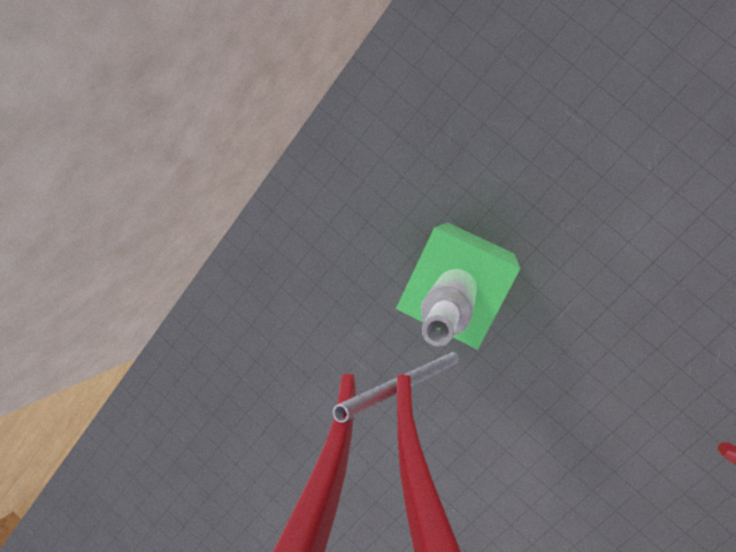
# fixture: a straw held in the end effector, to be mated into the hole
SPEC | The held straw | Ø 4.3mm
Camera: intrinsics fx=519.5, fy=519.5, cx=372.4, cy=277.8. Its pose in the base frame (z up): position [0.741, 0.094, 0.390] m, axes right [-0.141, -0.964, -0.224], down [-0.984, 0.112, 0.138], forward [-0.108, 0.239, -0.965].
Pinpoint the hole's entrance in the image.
(437, 331)
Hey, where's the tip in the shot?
(453, 358)
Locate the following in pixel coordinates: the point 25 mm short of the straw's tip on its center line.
(427, 370)
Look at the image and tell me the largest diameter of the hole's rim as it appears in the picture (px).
22
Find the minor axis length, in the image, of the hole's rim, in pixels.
21
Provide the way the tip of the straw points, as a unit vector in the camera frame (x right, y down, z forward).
[0.48, -0.03, 0.88]
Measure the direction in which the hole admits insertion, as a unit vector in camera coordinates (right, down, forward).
[0.22, -0.14, 0.96]
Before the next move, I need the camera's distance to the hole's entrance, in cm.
20.3 cm
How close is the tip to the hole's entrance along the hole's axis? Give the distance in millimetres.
Unclear from nearly end-on: roughly 1 to 23 mm. A side view would settle it.
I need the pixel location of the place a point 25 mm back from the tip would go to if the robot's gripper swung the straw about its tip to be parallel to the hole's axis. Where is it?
(447, 379)
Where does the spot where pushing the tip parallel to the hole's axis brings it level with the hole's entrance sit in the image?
(454, 354)
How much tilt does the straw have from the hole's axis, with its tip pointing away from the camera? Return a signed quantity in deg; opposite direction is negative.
0
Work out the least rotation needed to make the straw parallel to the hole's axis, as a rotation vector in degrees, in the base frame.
[15, -7, 0]
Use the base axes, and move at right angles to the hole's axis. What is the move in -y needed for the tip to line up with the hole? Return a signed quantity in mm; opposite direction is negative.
-5
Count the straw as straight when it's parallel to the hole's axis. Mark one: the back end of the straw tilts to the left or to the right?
left
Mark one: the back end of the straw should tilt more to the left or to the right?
right
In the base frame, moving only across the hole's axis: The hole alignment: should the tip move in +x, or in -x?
+x
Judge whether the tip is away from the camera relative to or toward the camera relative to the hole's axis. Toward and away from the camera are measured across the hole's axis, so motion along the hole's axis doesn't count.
away
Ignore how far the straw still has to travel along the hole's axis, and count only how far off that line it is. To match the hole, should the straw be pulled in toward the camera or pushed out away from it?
Pulled in
